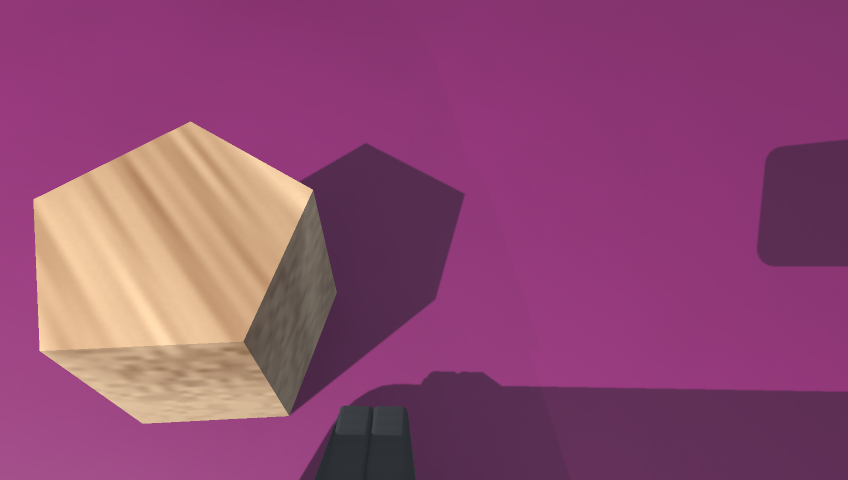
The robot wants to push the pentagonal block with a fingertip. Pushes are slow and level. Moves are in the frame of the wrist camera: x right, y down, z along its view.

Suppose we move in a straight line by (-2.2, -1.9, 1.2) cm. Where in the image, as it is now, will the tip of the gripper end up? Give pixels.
(276, 347)

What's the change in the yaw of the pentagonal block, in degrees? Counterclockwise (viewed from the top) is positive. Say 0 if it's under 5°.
0
